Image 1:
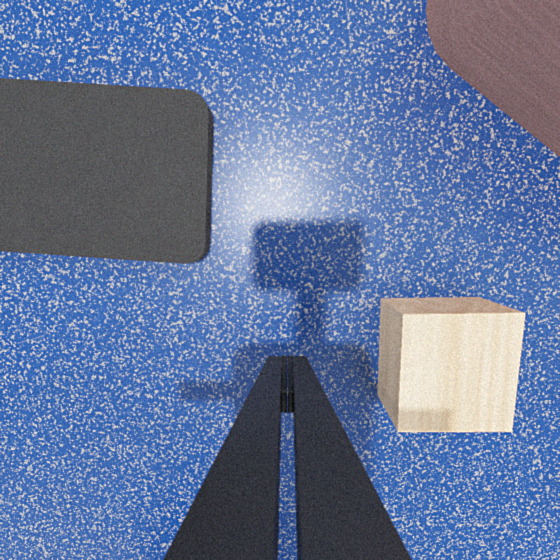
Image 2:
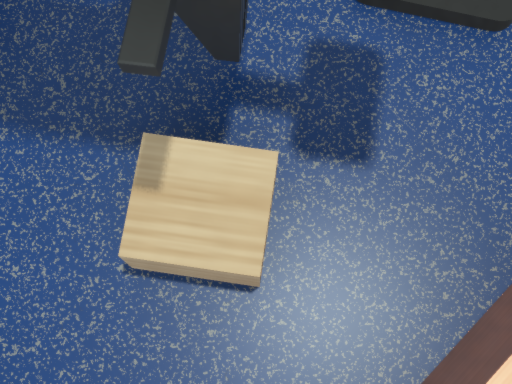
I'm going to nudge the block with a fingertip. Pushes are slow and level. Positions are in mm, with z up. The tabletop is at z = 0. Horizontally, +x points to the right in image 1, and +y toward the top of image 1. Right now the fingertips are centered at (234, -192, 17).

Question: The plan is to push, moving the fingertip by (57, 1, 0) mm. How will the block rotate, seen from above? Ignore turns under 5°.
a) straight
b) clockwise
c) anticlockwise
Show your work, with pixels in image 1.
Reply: The push goes from (287, 364) to (423, 363).
In image 1, it goes mostly right.
The center of mass is at (441, 359). Projected to the push's height, it's at (444, 362).
The push's line passes through the center of mass.
Pushing right, through the center of mass, slides it with almost no turn.
Answer: a
